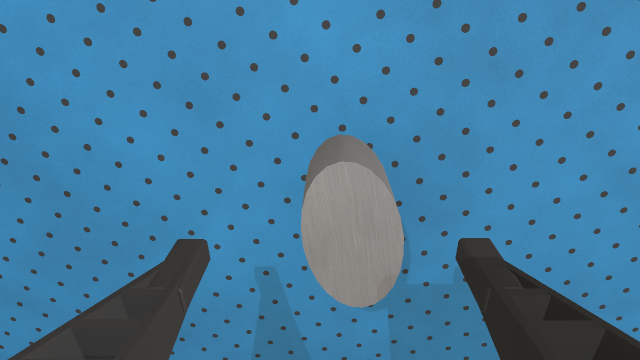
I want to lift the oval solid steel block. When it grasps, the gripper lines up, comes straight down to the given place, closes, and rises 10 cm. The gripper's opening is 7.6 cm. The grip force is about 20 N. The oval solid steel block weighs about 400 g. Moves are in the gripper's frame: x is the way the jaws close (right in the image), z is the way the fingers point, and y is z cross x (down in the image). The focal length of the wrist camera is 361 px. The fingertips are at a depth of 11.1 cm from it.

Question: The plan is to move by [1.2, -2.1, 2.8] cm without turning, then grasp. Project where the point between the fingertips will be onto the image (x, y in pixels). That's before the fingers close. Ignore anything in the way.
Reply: [363, 152]

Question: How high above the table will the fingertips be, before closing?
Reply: 1.9 cm

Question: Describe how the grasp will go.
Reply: It slips out as the fingers close.

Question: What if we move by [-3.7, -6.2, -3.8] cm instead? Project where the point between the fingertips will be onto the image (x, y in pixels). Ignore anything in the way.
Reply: [68, 58]

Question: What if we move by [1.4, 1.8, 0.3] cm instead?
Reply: [374, 285]
